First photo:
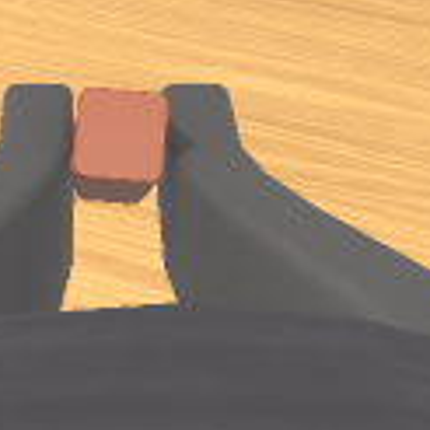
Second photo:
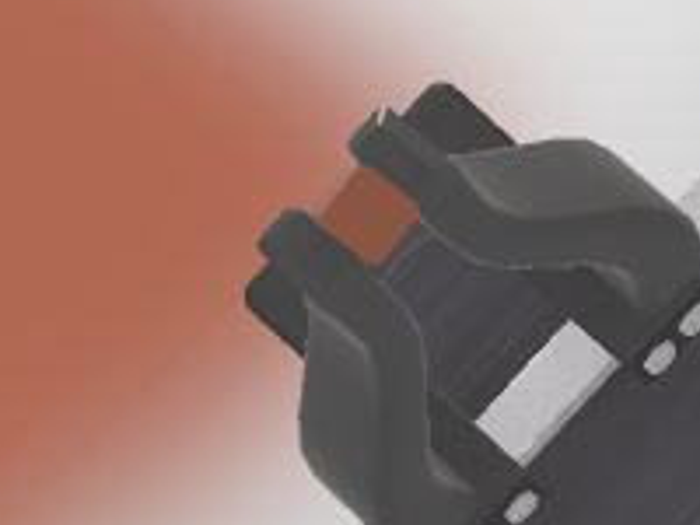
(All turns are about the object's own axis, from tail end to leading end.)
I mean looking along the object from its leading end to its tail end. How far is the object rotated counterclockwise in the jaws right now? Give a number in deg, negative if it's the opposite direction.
5
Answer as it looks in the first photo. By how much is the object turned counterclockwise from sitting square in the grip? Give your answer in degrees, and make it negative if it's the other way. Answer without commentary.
-5
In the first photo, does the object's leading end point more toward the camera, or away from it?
away
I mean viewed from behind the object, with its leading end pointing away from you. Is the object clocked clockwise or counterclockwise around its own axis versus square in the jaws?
clockwise
